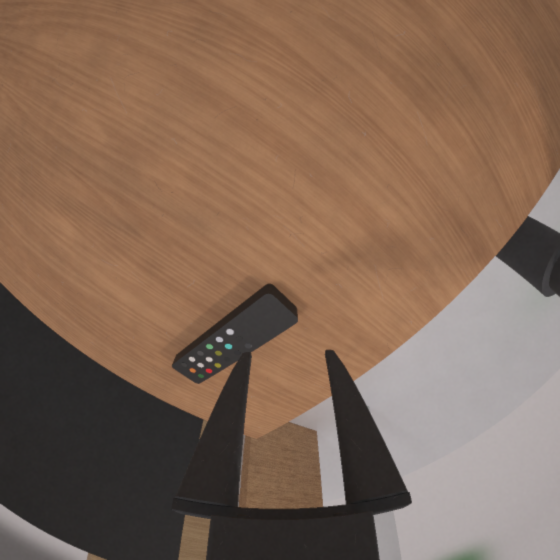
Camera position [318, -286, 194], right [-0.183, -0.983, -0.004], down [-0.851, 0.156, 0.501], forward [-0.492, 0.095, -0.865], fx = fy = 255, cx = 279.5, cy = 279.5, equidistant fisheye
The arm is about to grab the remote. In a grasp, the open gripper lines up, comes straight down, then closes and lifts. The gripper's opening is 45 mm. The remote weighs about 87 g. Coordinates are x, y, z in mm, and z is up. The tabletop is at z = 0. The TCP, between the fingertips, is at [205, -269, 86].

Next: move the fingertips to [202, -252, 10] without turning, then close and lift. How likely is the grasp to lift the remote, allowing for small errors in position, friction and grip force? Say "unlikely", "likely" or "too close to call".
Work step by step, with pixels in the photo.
Open fingertips: [241, 294] and [293, 293]
Their height above the table: 10 mm
Way in: clear.
The fingers overlap it by 7 mm from their tips.
They meet a corner or a slope.
That's too steep for friction to hold.
Answer: unlikely
